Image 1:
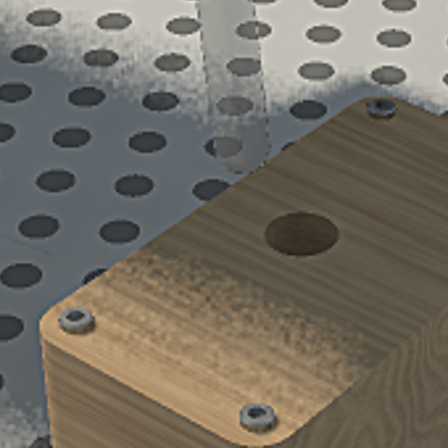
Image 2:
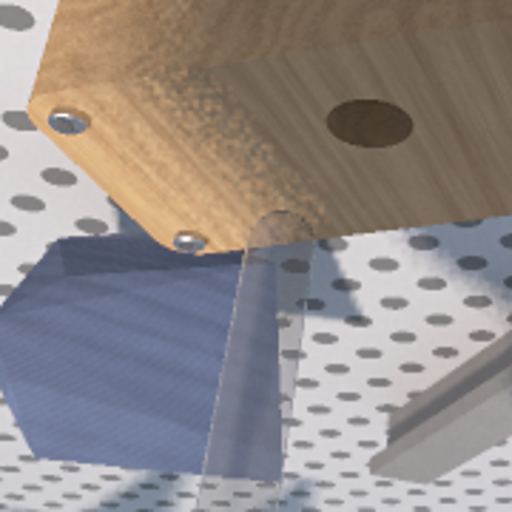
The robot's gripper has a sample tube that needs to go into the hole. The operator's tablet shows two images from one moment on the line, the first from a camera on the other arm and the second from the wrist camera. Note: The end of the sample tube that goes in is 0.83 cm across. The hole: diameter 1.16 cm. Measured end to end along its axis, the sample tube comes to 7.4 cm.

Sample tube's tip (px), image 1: (245, 170)
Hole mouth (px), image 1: (301, 234)
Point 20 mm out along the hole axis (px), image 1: (300, 126)
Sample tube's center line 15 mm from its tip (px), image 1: (234, 79)
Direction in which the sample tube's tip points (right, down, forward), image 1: [0.06, 0.86, 0.51]
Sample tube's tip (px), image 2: (285, 217)
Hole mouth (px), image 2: (369, 124)
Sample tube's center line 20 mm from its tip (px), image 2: (261, 359)
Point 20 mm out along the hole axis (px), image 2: (358, 259)
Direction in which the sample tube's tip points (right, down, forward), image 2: [0.00, -0.72, 0.69]
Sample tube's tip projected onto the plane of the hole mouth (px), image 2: (298, 118)
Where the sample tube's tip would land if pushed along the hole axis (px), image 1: (247, 251)

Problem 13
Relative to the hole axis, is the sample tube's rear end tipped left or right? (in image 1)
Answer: Left

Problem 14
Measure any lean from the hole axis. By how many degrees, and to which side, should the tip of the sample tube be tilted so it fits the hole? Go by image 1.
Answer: 5° to the left

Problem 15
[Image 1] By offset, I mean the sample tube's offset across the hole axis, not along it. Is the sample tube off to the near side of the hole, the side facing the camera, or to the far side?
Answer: near

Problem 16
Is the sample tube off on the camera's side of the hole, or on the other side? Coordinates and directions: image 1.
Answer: the camera's side

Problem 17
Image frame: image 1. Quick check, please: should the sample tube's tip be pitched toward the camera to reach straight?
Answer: No

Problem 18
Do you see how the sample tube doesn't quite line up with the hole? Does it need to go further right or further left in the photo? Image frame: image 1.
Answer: It needs to go further right.

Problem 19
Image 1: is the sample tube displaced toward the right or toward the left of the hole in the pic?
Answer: toward the left
